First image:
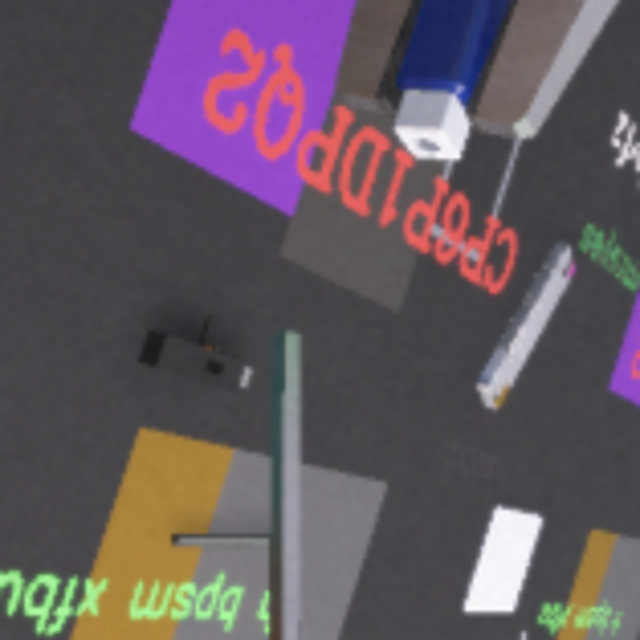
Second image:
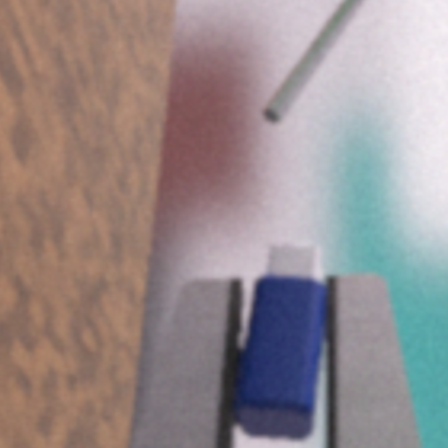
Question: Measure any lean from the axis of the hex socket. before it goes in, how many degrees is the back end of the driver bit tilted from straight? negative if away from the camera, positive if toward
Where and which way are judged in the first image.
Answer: +12°
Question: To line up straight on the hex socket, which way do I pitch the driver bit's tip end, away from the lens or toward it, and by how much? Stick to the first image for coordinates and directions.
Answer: Toward the lens, 12°
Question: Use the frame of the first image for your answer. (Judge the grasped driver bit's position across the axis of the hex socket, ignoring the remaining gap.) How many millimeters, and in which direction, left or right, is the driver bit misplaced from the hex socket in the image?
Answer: 9.0 mm, left
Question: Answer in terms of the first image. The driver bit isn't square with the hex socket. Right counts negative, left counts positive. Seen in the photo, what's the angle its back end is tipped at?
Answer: -17°
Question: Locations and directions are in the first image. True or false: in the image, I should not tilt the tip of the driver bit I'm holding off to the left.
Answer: True
